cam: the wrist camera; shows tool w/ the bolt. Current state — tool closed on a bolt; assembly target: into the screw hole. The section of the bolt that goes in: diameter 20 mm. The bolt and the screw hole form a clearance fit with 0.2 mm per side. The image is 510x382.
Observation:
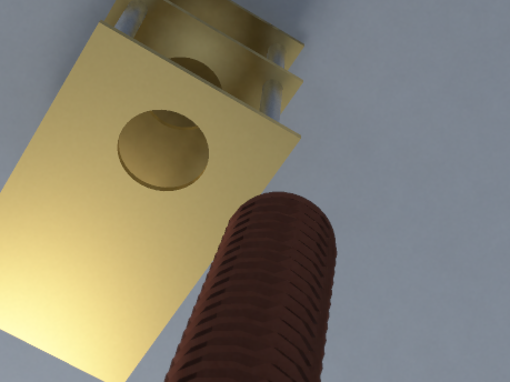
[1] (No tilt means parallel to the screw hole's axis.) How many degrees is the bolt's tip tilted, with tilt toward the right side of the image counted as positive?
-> 6°

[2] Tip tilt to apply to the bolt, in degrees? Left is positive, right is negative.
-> +6°

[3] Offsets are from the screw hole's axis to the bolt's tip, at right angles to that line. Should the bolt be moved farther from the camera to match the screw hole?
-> Yes

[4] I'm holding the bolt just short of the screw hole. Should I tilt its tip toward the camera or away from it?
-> Toward the camera.

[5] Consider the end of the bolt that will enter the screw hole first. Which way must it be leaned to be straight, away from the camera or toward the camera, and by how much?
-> Toward the camera, 6°

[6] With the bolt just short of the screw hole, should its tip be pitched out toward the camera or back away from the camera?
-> Out toward the camera

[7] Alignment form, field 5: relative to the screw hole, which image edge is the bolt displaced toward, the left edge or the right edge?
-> Right edge

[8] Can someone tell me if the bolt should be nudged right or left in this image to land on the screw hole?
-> It should be nudged left.

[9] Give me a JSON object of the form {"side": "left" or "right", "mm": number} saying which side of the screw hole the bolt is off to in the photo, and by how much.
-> {"side": "right", "mm": 26}
